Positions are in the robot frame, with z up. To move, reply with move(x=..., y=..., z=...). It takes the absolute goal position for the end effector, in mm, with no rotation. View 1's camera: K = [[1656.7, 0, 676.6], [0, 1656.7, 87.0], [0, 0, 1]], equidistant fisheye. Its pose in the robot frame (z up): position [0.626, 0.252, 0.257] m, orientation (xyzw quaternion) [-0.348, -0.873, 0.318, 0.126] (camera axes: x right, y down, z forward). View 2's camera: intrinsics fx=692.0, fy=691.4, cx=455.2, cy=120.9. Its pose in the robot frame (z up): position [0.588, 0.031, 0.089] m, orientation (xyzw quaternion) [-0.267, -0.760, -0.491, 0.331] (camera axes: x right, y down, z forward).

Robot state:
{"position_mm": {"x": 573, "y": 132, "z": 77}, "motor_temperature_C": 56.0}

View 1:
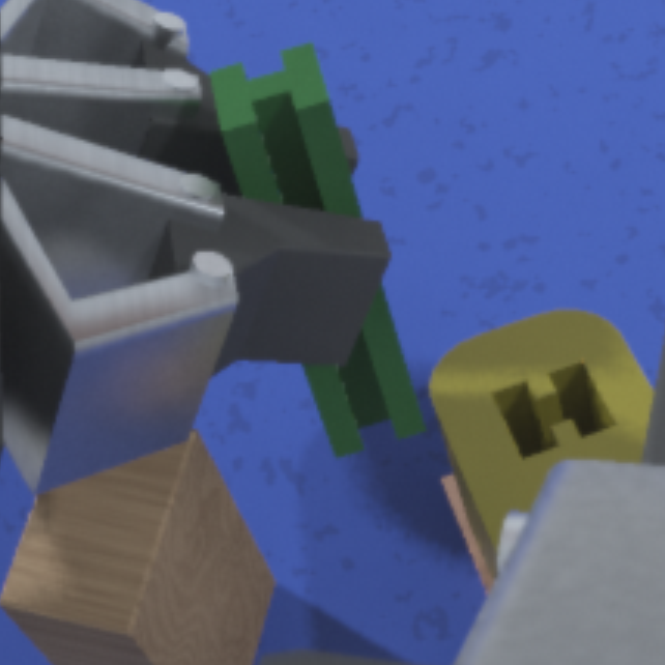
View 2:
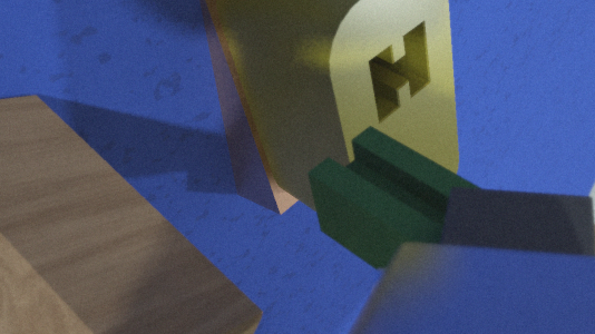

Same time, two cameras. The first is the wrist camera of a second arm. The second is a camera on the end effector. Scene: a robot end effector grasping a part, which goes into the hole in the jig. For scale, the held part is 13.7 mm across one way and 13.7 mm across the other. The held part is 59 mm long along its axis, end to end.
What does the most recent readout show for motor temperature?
56.0 C
